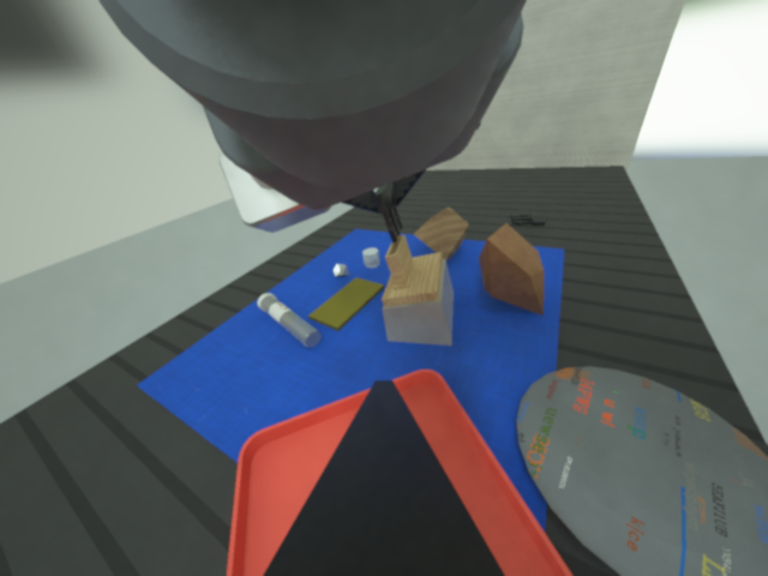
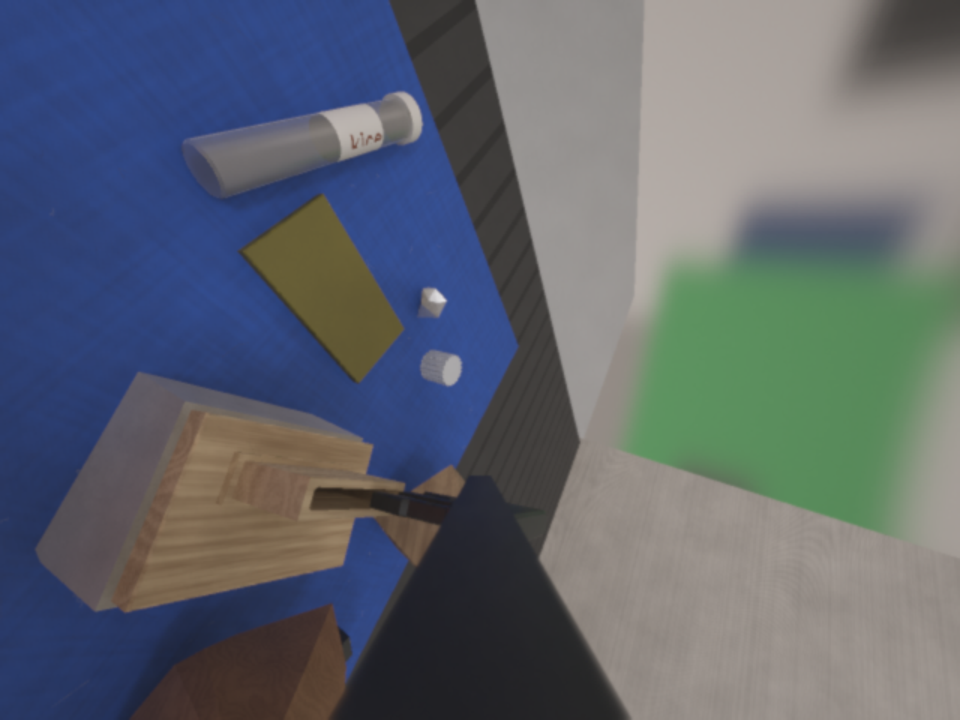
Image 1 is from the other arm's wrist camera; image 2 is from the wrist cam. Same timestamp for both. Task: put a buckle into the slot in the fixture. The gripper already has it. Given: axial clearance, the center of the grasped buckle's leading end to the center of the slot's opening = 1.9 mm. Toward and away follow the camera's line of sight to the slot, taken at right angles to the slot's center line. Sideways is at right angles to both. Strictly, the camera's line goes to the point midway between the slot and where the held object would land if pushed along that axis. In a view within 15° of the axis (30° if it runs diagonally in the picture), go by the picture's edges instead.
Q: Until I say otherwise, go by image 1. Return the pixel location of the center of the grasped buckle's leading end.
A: [398, 235]

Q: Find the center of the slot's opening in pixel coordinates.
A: [395, 245]

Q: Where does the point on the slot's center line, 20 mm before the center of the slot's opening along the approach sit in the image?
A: [388, 225]

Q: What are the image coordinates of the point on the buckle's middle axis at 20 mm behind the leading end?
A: [391, 215]

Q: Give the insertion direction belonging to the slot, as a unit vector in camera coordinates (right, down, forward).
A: [0.32, 0.81, 0.49]

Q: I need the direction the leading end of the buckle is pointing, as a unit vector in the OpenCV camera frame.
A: [0.33, 0.81, 0.49]

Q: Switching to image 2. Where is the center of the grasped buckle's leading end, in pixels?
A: [402, 498]

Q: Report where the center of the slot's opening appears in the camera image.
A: [360, 498]

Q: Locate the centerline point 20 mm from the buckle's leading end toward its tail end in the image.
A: [450, 509]

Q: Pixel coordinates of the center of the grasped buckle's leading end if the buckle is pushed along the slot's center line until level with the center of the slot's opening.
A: [398, 497]

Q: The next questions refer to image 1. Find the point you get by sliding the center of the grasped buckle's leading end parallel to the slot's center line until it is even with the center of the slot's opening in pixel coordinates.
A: [398, 236]

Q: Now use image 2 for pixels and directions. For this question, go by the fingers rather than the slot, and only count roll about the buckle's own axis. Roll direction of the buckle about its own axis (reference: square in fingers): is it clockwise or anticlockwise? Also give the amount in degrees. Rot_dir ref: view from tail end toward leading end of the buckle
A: clockwise, 19°

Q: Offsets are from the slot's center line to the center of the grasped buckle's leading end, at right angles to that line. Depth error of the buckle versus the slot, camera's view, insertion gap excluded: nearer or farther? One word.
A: farther

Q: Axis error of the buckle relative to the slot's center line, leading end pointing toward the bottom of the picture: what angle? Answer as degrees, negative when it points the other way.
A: 1

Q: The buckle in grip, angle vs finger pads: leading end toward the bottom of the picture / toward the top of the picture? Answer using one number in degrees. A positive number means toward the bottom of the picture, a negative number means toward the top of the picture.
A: 0

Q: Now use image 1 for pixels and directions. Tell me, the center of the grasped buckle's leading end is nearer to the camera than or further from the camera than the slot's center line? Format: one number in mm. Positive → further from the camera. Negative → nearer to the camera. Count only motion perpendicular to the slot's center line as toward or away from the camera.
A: 17.9

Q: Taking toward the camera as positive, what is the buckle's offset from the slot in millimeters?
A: -17.9 mm
